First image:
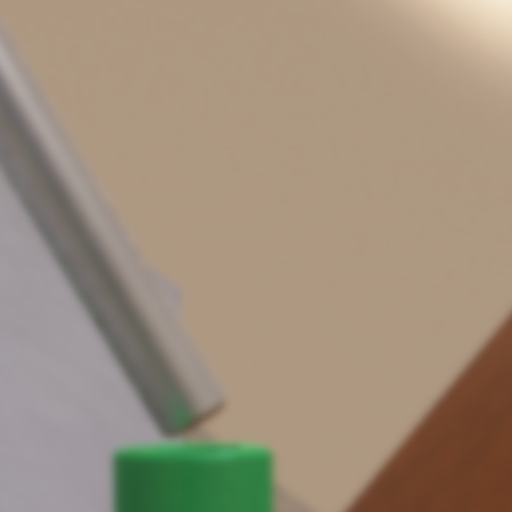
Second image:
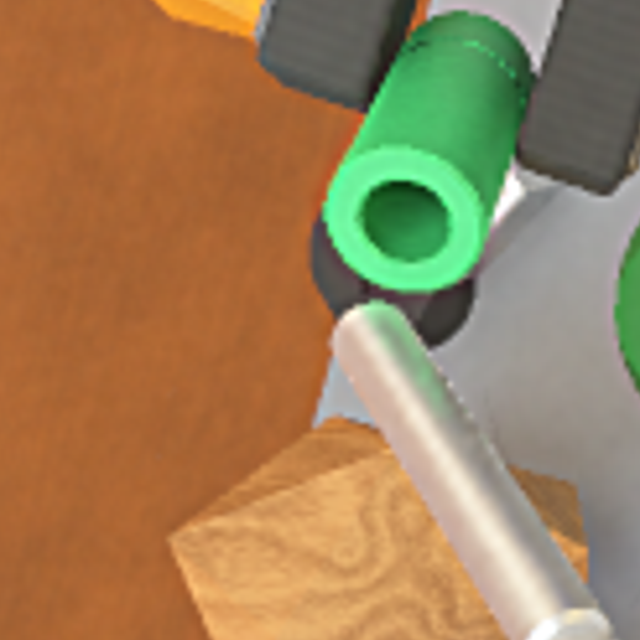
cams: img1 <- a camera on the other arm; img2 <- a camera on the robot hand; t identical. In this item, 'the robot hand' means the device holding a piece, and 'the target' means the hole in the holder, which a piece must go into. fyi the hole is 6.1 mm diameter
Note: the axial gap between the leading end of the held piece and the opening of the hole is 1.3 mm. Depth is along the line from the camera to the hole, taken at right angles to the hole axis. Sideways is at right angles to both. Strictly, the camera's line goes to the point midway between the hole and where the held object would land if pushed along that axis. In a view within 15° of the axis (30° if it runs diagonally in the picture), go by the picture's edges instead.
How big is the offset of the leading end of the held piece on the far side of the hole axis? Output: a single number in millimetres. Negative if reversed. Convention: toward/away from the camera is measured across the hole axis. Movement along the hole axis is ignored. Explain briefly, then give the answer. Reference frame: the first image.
The first image: leading end at (197, 422), hole at (192, 447)
The second image: leading end at (367, 332), hole at (405, 223)
Let g be the gap along the axis, d the offset away from the first image's camera, and s the offset to the right in the first image
s ≈ 0.4 mm
In the first image it looks 1.8 mm out along the axis: 1.0 g + 0.06 d = 1.8
In the second image it looks 7.9 mm out along the axis: 0.46 g + 0.88 d + 0.1 s = 7.9
Solving: g = 1.3 mm, d = 8.2 mm
Answer: 8.2

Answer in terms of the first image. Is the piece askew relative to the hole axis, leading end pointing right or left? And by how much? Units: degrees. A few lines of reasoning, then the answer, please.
Leading end at (197, 422)
20 mm back along its center line: (53, 182)
If it were straight, that would be at (194, 143)
The difference has a component of 140.7 px left
At about 14.02 px/mm, that's 140.7 / 14.02 = 10.0 mm
Its back end leans asin(10.0 / 20) = 30° that way, so its leading end points right
Answer: right, 30°
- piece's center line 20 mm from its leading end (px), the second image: (474, 499)
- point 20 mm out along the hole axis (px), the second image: (344, 366)
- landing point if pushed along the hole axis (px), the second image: (371, 324)
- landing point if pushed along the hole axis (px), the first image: (198, 440)

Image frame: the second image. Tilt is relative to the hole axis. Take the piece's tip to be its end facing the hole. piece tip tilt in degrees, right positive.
-30
